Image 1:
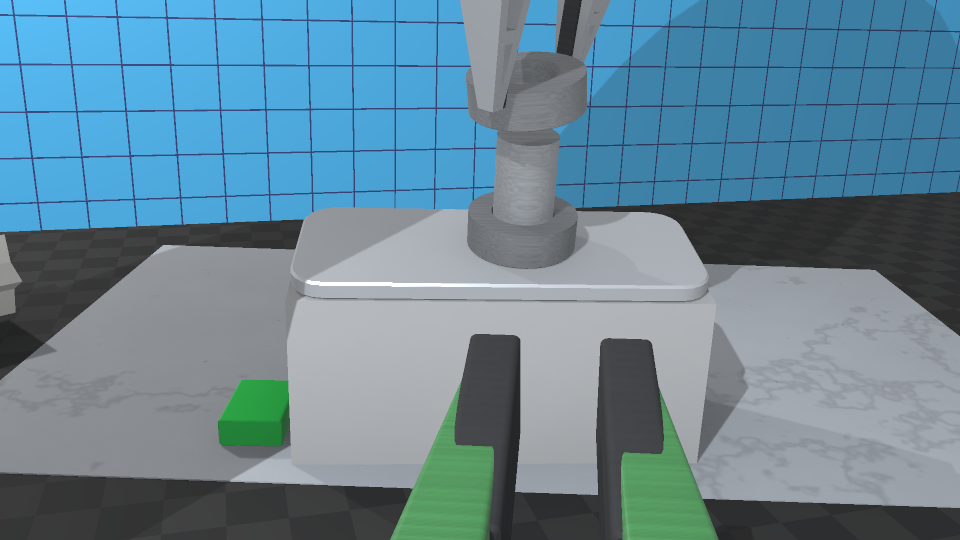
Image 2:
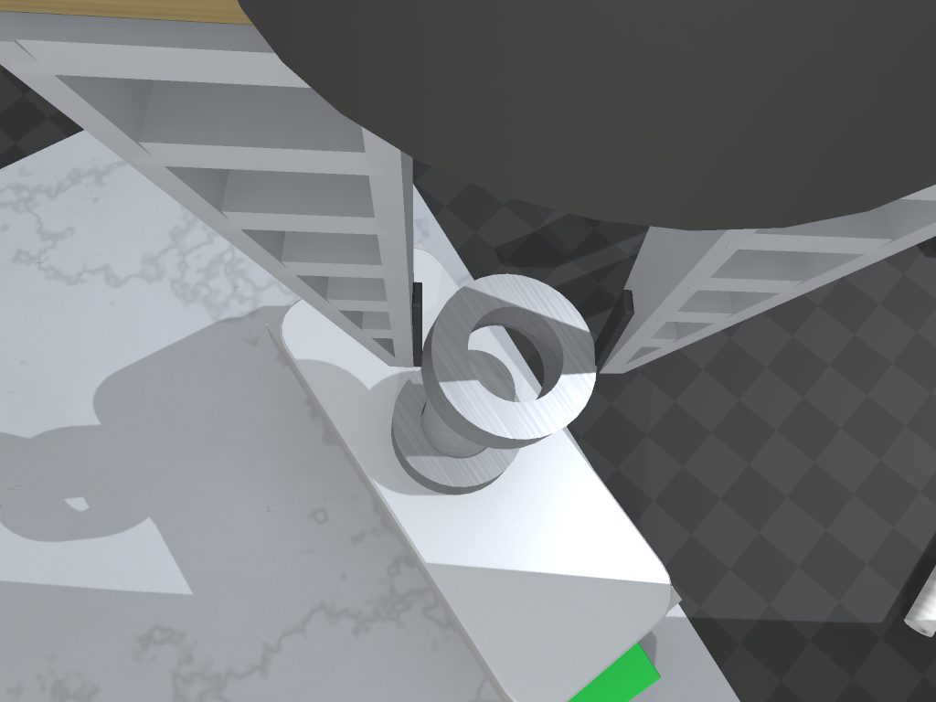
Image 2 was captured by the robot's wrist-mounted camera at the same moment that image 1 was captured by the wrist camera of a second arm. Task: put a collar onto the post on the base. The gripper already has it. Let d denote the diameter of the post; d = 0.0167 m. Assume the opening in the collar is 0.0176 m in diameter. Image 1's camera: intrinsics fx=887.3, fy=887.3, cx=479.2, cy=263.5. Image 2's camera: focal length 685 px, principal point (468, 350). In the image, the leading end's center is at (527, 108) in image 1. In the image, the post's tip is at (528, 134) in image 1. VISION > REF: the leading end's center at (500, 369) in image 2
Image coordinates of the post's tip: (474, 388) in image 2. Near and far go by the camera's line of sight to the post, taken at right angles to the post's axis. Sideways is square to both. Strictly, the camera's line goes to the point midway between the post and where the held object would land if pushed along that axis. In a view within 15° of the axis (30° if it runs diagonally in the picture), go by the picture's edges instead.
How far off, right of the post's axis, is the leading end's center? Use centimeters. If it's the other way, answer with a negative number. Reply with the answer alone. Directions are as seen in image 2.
+0.3
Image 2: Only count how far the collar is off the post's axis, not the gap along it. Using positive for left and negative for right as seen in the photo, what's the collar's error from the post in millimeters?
-3 mm
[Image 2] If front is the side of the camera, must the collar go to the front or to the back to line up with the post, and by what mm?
To the front, 3 mm.
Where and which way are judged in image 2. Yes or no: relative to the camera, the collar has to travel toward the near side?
Yes
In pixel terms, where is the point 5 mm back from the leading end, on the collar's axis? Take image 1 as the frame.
(526, 90)
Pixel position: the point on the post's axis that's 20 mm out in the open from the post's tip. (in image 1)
(533, 59)
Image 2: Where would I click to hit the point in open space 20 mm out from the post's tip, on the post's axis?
(491, 351)
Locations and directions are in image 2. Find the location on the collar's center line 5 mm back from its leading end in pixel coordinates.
(508, 361)
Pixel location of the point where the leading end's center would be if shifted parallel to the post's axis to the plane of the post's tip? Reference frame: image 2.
(492, 384)
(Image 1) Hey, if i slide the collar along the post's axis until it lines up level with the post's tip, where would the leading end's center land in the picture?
(525, 139)
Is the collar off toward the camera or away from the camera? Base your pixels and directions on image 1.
toward the camera
